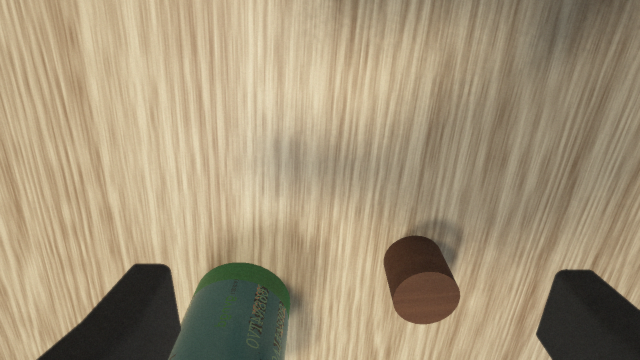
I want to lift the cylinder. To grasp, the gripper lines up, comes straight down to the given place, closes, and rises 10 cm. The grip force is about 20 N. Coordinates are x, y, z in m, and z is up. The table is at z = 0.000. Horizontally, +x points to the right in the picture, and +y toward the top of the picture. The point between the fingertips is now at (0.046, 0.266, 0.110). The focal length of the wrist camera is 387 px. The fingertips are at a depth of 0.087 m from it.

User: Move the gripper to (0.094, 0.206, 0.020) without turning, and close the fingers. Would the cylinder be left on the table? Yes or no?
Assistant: No

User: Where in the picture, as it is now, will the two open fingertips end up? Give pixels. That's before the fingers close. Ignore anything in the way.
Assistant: (353, 269) and (519, 271)
